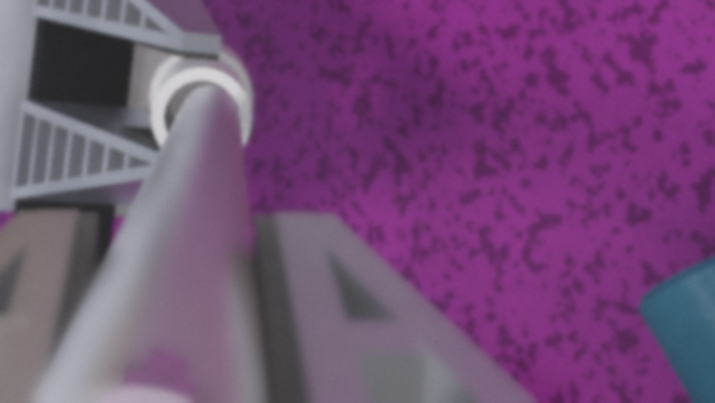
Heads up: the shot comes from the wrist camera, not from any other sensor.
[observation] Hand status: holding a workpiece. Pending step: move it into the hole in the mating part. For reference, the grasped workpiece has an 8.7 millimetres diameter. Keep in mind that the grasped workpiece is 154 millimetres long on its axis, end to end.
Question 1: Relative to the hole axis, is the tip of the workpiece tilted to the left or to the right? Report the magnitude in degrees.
1.3° right
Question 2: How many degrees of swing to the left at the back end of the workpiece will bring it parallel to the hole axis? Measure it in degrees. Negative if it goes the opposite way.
-1.3
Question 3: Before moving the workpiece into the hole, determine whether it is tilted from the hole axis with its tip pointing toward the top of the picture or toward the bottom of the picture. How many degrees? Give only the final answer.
2.1° down
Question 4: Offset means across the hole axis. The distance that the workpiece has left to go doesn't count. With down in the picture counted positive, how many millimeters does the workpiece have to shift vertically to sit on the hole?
2.6 mm
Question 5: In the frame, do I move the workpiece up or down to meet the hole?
down
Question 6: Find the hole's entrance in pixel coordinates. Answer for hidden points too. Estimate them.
(201, 117)
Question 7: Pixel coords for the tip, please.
(210, 115)
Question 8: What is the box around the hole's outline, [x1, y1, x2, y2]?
[163, 80, 239, 155]
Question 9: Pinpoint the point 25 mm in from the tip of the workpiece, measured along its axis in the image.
(207, 131)
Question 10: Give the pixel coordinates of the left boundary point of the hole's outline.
(163, 117)
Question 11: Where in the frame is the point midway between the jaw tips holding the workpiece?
(176, 267)
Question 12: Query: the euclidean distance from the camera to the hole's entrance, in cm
21.3 cm
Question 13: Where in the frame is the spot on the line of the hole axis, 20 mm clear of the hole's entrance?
(201, 134)
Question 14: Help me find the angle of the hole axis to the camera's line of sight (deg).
6.8
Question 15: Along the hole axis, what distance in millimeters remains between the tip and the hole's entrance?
Can't tell exactly when looking along the axis: about 15 to 37 mm. A look from the side would help.
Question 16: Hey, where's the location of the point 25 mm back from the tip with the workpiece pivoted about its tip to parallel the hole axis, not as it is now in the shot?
(211, 138)
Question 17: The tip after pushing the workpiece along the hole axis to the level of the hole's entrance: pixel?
(209, 101)
